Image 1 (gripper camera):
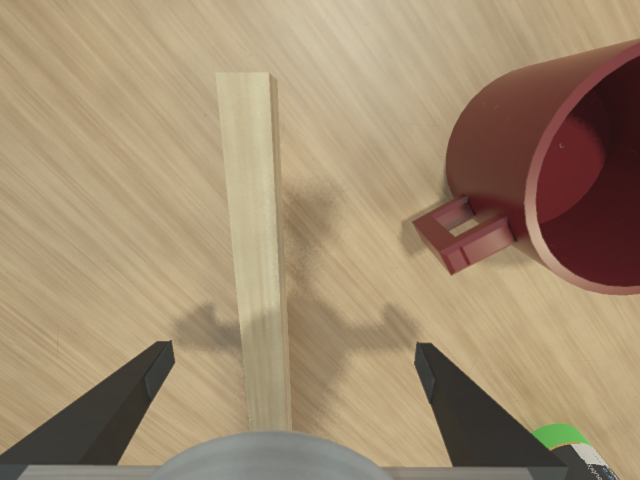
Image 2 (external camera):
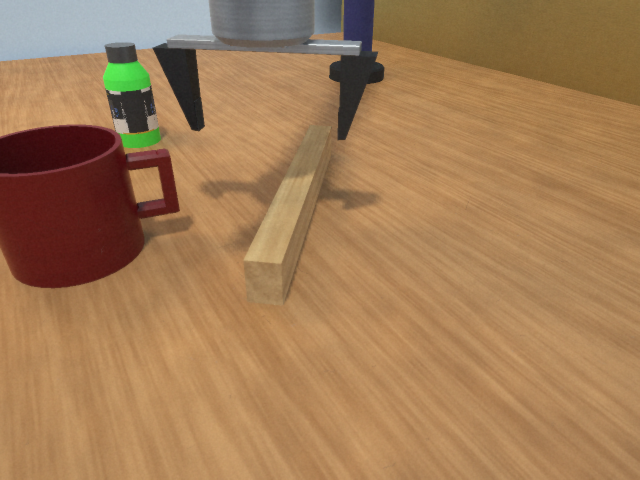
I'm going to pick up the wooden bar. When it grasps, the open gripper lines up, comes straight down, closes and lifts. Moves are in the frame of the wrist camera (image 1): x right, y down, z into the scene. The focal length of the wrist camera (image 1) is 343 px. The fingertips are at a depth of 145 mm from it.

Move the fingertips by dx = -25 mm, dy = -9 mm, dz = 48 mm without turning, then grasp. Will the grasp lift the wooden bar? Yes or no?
Yes
